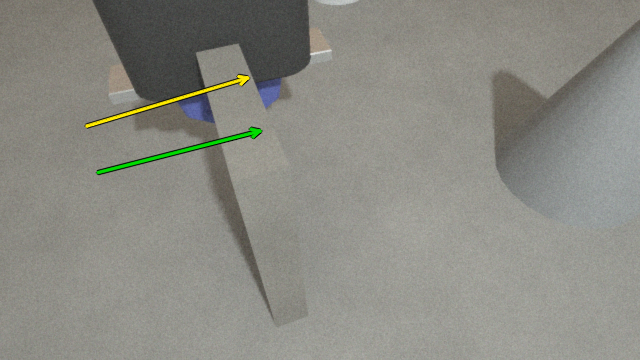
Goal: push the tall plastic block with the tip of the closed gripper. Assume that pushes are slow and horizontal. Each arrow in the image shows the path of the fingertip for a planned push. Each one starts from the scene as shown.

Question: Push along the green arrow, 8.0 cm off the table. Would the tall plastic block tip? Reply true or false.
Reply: true

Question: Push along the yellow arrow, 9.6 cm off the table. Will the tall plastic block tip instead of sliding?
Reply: Yes.
